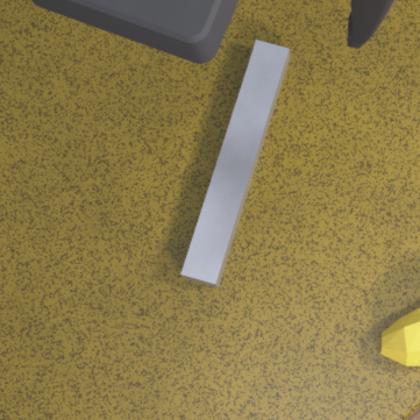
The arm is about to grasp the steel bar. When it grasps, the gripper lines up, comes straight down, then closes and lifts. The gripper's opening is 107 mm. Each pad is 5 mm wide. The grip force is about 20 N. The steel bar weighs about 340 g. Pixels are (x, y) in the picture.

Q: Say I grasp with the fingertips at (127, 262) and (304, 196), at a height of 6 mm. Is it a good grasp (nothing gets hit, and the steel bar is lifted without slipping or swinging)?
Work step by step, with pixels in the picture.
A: Way in: clear.
The fingers overlap it by 9 mm from their tips.
Width at the pads: 28 mm
Once gripped, the pads press on it about 30° from head-on.
Weight: about 340 g
Center of mass: (237, 161), 41 mm horizontally from the middle of where it's gripped
That's more twist than the pads can resist.
Answer: No
